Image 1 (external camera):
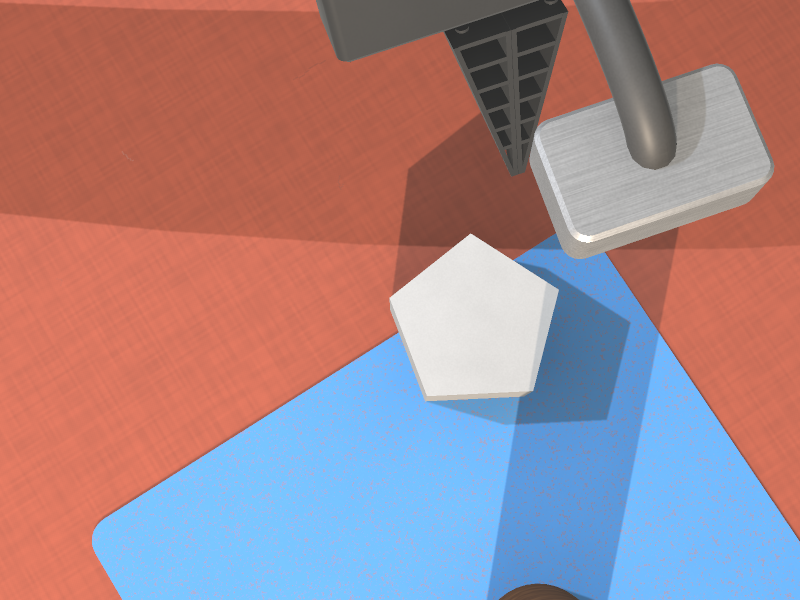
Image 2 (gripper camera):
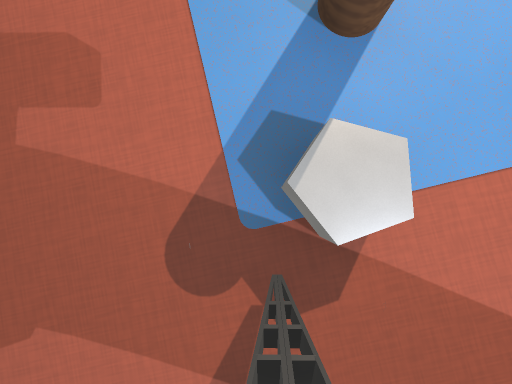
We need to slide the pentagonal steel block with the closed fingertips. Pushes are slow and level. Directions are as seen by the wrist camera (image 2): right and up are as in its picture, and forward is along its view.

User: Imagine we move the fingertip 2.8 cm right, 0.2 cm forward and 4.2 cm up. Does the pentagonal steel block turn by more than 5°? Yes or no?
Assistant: No

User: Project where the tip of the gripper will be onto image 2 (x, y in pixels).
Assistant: (321, 210)
